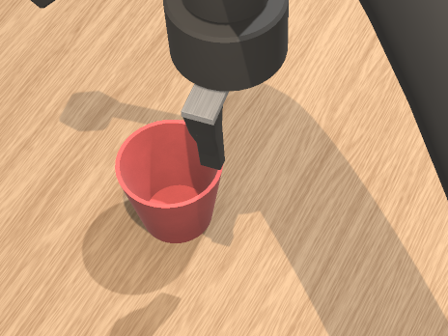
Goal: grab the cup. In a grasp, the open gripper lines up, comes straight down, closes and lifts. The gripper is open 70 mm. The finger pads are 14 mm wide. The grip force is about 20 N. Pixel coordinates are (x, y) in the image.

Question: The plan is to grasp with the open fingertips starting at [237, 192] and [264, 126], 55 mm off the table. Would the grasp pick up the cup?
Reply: No
